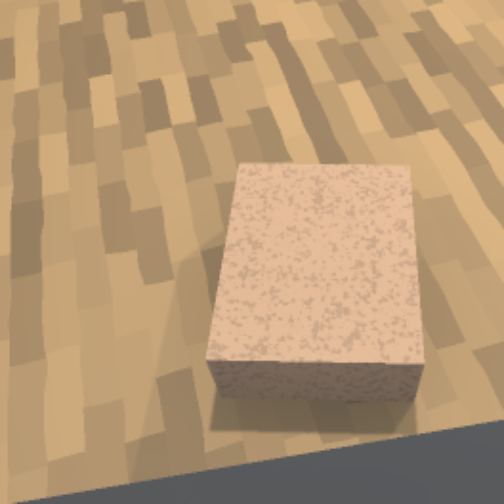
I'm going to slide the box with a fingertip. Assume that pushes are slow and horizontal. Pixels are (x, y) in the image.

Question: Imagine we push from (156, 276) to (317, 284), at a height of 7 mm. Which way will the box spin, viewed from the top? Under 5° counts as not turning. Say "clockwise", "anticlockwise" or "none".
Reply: none
